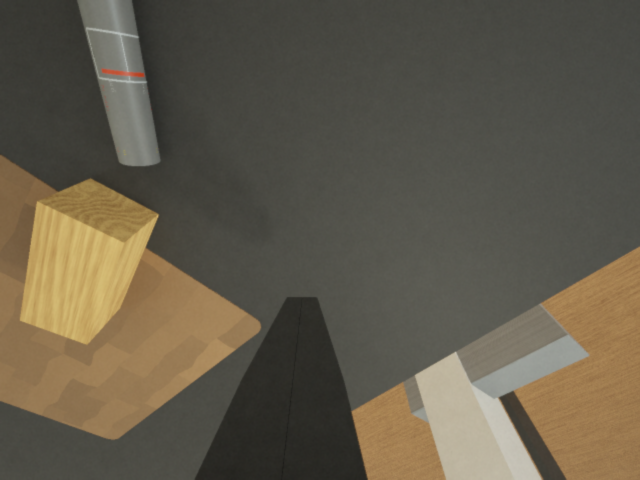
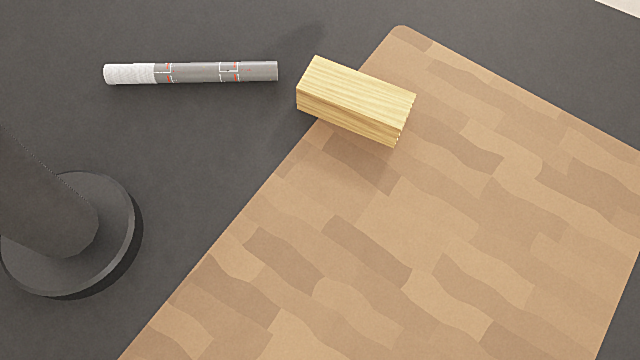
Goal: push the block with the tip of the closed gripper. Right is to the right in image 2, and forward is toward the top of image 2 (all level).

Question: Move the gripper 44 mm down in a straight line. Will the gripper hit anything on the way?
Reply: Yes
